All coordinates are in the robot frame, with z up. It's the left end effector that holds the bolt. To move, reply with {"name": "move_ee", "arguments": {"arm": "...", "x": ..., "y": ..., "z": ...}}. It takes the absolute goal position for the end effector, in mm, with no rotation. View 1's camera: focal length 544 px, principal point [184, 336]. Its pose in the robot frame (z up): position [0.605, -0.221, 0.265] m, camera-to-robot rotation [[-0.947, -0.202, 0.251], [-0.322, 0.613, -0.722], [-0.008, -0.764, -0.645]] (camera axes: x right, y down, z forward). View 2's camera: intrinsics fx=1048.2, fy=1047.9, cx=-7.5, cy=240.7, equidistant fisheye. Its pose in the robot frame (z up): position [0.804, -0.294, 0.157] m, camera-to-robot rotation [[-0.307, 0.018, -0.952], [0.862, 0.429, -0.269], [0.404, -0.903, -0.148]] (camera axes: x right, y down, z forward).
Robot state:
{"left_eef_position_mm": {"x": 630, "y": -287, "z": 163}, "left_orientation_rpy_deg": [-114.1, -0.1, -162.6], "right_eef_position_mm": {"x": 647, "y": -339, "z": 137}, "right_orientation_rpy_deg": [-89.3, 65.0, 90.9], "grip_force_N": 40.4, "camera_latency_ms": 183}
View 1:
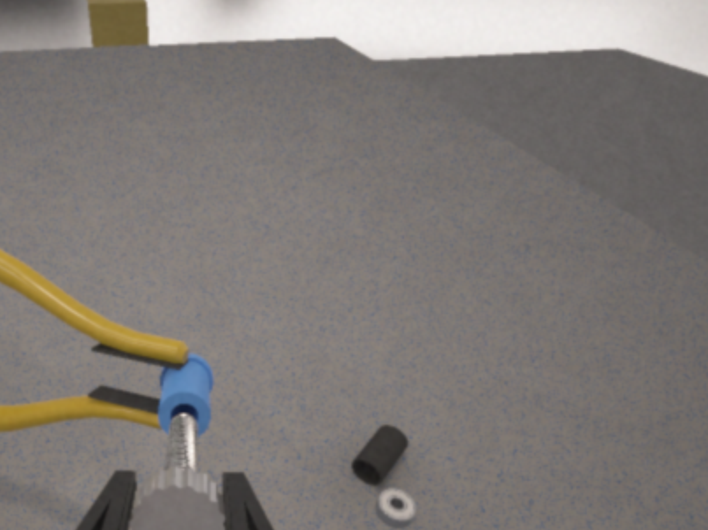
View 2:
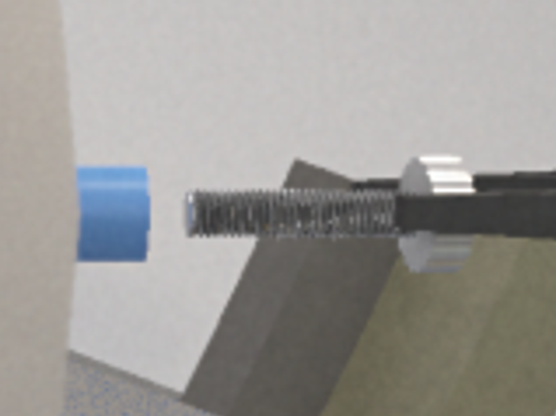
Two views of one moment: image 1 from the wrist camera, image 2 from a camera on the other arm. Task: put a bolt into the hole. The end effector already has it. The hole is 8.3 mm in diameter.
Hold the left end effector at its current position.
{"name": "move_ee", "arguments": {"arm": "left", "x": 630, "y": -287, "z": 163}}
